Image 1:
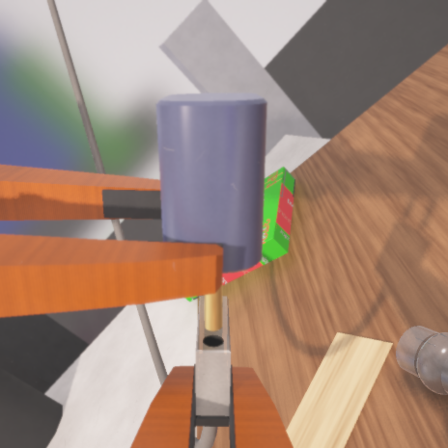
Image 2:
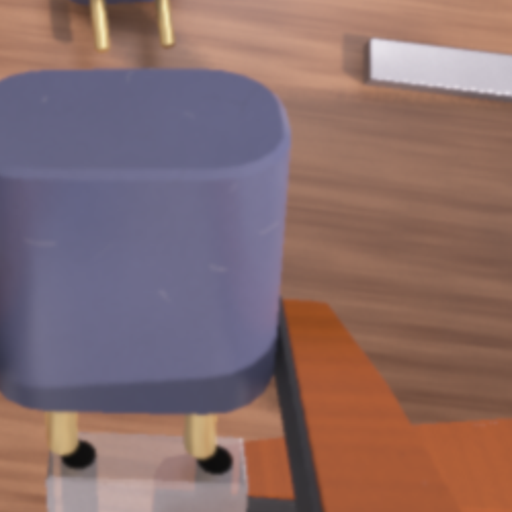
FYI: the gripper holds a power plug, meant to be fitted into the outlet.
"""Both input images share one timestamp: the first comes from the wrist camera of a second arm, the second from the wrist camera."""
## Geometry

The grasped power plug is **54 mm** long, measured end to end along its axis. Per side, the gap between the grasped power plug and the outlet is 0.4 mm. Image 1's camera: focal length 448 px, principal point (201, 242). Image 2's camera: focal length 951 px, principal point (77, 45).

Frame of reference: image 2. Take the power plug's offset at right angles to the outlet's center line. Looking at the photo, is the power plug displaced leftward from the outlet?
Yes
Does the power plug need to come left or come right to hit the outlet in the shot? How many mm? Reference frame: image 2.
Right, 2 mm
